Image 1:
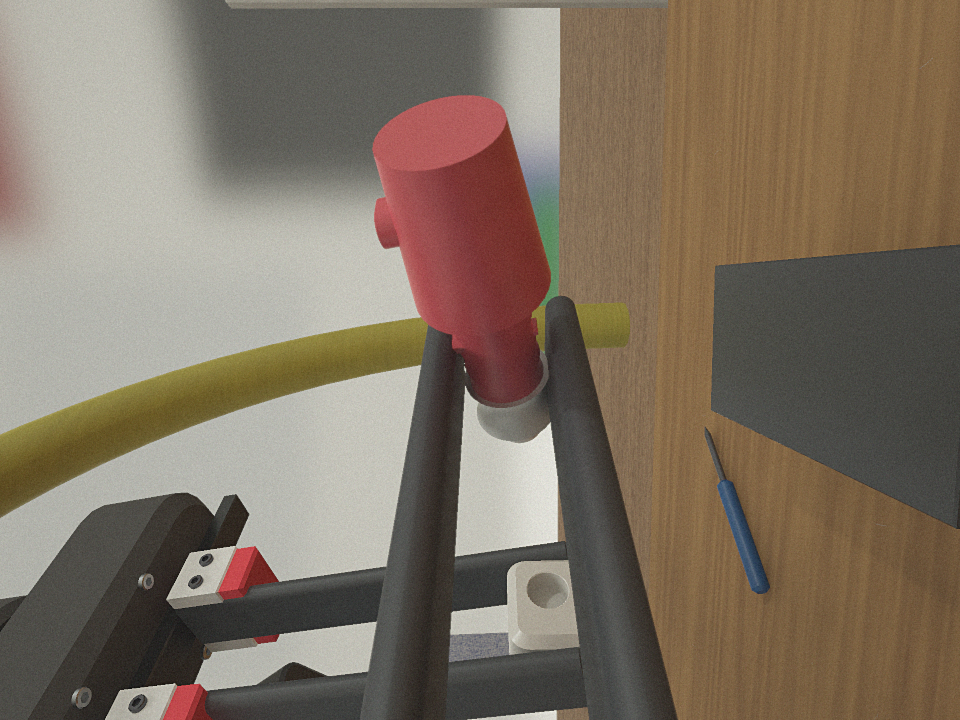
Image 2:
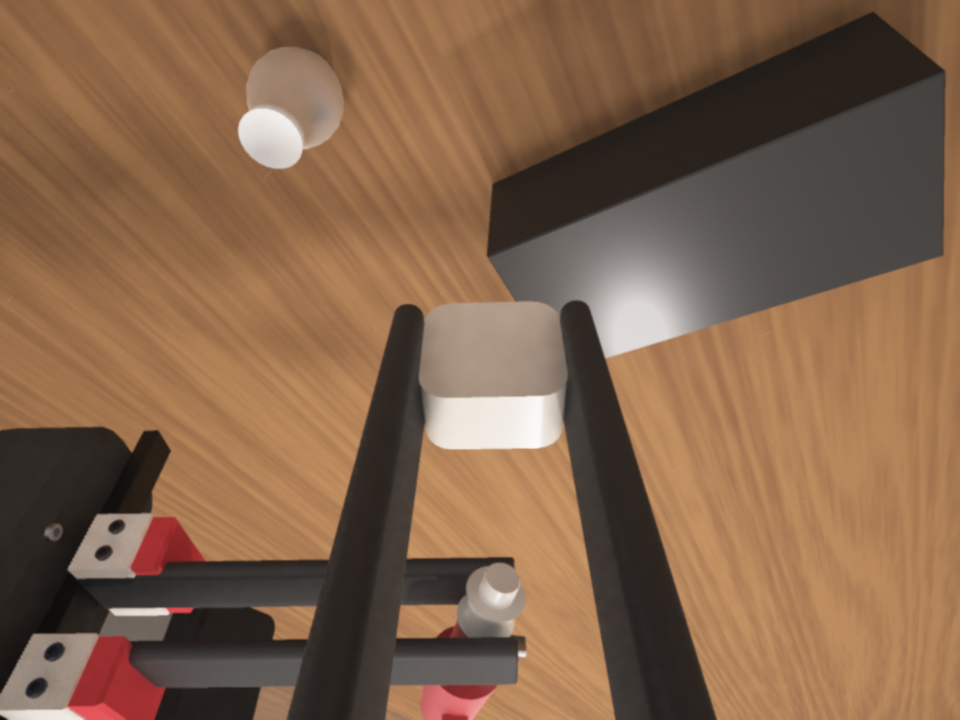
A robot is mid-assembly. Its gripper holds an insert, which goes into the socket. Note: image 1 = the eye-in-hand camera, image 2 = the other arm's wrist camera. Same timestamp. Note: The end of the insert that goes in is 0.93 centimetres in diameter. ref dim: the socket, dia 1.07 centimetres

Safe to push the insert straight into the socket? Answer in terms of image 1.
No. Swing the insert's rear end 8 degrees right and 16 degrees farther from the camera, pivoting on its tip. Move the insert 6.1 mm right and 0.8 mm farther from the camera. Then push it straight in.
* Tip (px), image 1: [521, 424]
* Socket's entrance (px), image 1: [547, 589]
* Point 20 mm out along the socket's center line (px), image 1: [548, 537]
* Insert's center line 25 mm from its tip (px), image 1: [499, 346]
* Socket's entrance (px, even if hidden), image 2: [503, 413]
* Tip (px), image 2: [502, 577]
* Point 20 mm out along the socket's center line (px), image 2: [503, 473]
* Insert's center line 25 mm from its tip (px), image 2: [478, 632]
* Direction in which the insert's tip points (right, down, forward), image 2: [0.24, -0.80, -0.55]
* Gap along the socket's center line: 55.8 mm
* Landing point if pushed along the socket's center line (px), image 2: [502, 437]
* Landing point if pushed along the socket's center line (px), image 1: [524, 591]

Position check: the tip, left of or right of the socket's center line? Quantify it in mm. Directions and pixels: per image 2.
0.3 mm left

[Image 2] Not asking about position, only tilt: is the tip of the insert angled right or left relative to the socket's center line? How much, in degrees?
16 degrees right

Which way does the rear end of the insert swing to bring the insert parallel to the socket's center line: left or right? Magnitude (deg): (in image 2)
16 degrees right
